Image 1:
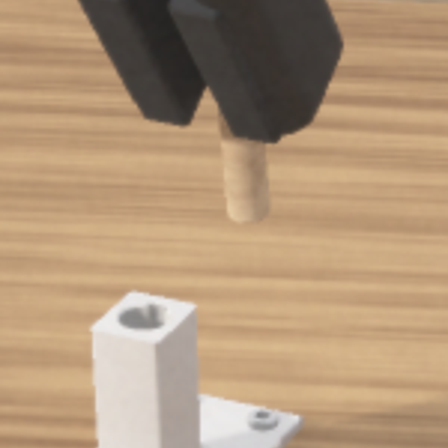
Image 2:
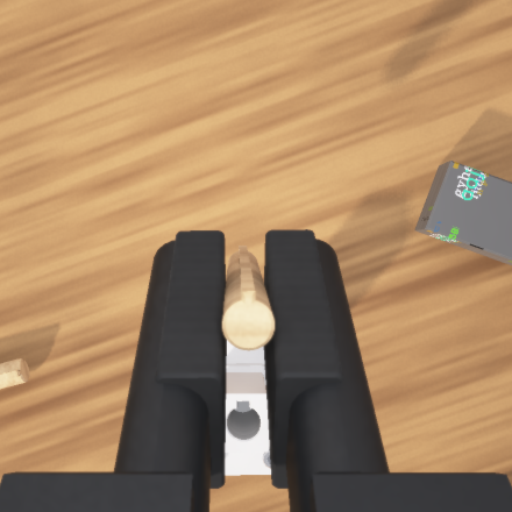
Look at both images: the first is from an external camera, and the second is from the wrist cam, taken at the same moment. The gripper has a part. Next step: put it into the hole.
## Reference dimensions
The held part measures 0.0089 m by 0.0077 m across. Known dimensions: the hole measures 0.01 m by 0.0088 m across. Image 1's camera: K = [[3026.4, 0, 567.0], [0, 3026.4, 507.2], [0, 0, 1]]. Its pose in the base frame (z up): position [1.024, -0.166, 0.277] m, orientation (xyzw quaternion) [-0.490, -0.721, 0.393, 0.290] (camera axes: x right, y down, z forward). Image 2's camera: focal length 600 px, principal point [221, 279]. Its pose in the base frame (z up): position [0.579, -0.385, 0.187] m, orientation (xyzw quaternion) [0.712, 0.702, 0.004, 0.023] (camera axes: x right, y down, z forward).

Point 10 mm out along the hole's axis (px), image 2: [244, 434]
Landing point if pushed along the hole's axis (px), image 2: [242, 265]
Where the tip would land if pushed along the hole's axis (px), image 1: [249, 221]
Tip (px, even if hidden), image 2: [242, 265]
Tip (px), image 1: [249, 213]
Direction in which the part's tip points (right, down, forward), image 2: [0.02, -0.16, 0.99]
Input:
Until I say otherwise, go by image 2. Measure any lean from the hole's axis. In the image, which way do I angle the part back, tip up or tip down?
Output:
Tip down
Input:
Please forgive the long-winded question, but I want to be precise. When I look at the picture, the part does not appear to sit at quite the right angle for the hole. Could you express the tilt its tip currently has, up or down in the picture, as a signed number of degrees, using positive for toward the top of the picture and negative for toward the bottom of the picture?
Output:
+7°
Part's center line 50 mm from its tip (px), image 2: [246, 306]
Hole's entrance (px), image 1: [144, 316]
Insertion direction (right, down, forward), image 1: [-0.03, 0.85, 0.52]
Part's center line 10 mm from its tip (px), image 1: [245, 166]
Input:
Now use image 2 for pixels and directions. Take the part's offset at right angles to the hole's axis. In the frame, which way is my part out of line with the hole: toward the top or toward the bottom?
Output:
top
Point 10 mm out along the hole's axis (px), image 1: [141, 264]
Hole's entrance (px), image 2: [243, 423]
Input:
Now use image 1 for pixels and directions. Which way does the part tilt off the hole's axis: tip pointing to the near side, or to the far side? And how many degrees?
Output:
Far side, 6°
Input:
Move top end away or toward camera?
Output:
away
